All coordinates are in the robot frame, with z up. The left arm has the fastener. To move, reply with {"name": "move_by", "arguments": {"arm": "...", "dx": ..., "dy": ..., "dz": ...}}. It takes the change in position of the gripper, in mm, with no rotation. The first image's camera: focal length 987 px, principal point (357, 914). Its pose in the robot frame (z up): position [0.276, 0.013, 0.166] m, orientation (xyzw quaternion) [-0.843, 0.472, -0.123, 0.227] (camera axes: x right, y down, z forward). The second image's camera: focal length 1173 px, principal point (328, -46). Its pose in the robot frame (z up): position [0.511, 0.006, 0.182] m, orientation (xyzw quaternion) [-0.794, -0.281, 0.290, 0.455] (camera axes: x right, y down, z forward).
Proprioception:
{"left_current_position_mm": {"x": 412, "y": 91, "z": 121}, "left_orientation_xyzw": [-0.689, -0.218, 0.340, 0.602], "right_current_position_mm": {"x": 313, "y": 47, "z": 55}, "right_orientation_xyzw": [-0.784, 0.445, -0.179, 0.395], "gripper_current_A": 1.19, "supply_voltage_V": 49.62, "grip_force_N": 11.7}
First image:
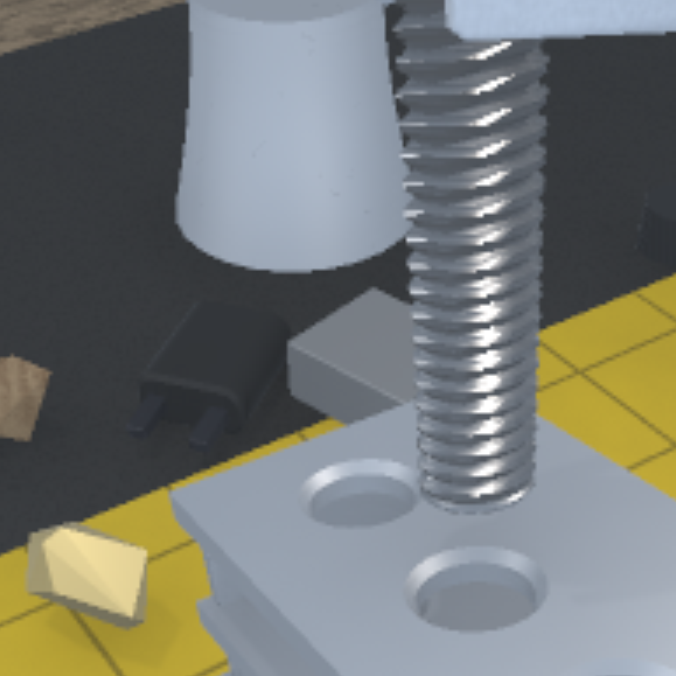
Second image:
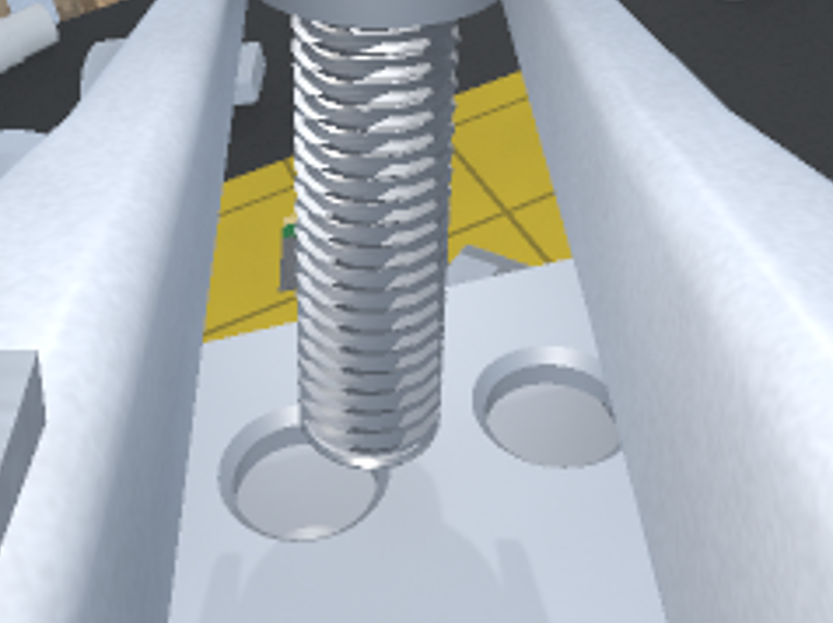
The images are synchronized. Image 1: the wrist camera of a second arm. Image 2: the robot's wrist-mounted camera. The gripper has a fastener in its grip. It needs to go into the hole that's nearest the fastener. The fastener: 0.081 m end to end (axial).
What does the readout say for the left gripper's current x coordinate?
412 mm

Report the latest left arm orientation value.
[-0.689, -0.218, 0.340, 0.602]

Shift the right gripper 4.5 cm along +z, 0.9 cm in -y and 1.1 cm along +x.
{"name": "move_by", "arguments": {"arm": "right", "dx": 11, "dy": -9, "dz": 45}}
